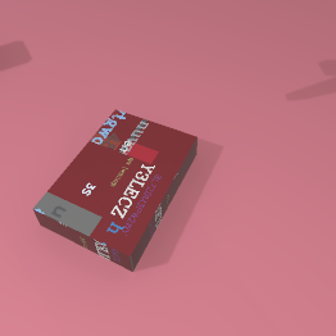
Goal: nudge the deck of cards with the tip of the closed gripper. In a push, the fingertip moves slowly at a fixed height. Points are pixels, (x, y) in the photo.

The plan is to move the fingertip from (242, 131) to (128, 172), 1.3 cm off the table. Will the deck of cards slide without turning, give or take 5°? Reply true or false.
false
